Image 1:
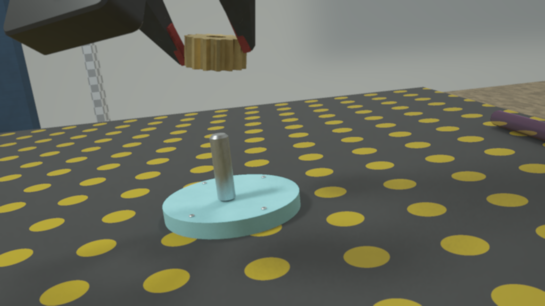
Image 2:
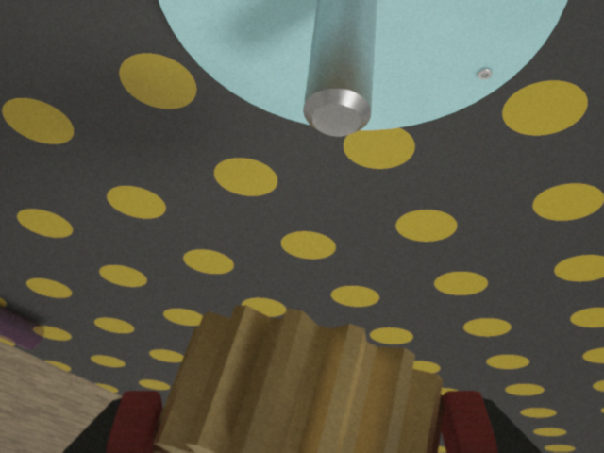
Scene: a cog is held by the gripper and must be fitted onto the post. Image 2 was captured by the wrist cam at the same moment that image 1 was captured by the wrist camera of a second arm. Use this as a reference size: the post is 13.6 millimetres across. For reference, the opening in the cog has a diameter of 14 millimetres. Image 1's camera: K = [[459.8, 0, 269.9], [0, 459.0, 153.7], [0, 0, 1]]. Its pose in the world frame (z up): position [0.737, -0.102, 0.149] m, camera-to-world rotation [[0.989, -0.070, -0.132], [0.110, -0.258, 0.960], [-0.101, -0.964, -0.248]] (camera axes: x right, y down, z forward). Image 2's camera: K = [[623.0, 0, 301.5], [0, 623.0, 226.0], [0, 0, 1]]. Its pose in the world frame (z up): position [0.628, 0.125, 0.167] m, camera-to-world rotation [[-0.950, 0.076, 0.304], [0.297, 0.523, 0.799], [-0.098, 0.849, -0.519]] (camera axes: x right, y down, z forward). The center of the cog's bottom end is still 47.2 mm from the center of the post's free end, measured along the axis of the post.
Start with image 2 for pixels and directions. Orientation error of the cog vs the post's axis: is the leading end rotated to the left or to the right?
right
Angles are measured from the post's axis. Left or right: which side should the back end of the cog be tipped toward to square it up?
Right
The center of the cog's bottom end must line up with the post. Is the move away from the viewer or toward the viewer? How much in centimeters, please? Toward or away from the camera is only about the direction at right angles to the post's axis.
toward, 0.9 cm
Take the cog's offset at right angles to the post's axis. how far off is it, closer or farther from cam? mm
farther, 9 mm
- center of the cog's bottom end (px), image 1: (215, 66)
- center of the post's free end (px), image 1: (218, 134)
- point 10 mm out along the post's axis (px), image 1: (216, 120)
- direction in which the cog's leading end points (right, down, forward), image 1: [-0.05, 0.94, 0.33]
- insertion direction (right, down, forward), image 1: [0.10, 0.96, 0.25]
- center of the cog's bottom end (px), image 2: (316, 367)
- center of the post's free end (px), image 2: (336, 120)
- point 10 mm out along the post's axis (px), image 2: (332, 160)
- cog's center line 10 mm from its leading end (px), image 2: (301, 425)
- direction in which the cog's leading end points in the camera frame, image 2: [0.26, -0.82, 0.51]
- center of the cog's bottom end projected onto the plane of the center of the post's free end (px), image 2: (336, 150)
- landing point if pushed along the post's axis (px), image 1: (224, 131)
